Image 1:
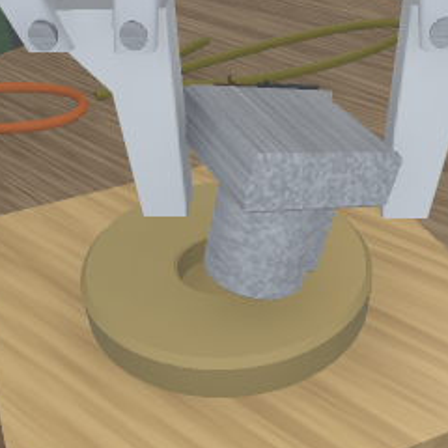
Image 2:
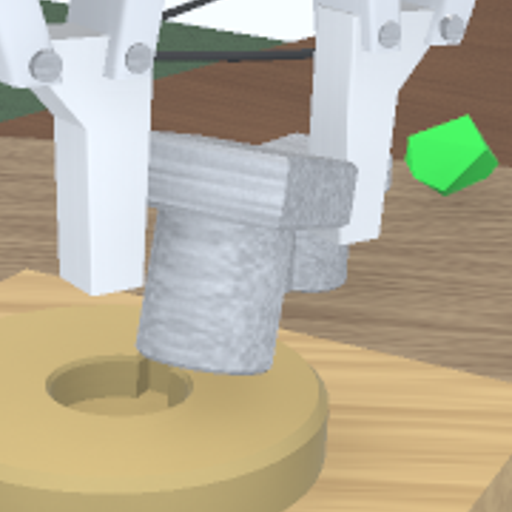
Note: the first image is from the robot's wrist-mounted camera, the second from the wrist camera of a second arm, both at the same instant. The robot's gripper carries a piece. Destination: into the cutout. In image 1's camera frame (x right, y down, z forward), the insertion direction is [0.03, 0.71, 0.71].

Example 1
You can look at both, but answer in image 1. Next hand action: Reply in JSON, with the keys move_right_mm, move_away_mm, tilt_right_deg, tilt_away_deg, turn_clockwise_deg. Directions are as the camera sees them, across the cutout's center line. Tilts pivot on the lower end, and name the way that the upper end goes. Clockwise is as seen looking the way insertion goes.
{"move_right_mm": -6.7, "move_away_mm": 12.9, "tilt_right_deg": -13, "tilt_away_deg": -6, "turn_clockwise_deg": 2}
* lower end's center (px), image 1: (253, 271)
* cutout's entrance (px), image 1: (223, 261)
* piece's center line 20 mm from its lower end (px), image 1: (273, 190)
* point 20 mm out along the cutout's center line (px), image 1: (218, 190)
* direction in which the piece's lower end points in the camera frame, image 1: [-0.20, 0.76, 0.62]
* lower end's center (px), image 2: (203, 360)
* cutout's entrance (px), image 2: (119, 384)
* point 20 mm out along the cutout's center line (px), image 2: (124, 269)
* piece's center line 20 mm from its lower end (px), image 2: (223, 237)
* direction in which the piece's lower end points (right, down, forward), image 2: [-0.16, 0.99, -0.06]
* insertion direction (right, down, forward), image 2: [-0.07, 0.98, 0.18]
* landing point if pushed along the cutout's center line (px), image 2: (200, 400)
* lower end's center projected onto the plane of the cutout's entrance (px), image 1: (253, 295)

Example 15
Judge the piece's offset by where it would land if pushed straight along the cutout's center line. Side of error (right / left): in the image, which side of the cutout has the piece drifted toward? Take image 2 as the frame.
Right

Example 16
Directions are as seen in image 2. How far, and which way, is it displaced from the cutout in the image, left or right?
13.4 mm right

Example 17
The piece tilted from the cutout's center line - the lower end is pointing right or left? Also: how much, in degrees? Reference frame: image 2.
7° left
